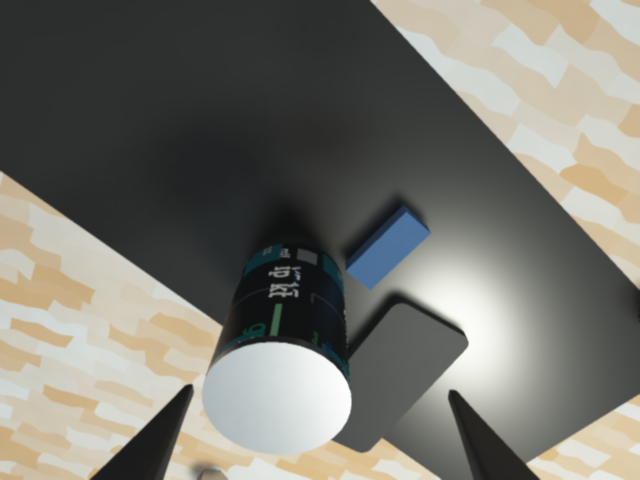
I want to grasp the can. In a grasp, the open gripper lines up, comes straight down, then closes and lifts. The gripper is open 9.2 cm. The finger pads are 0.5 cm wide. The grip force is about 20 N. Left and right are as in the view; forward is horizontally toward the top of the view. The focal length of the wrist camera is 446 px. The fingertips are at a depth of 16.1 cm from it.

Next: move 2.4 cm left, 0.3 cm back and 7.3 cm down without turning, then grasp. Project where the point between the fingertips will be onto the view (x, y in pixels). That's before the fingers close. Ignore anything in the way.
(276, 290)

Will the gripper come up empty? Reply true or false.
true

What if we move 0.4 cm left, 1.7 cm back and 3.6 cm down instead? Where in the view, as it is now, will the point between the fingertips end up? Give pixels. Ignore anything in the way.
(313, 361)

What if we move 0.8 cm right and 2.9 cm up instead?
(346, 461)

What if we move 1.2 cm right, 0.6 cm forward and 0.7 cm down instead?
(353, 364)

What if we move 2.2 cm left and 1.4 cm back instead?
(262, 419)

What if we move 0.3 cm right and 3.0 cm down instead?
(329, 339)

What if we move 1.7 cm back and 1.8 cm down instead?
(321, 390)

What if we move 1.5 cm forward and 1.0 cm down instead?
(319, 341)

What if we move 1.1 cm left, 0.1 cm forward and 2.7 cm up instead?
(282, 453)
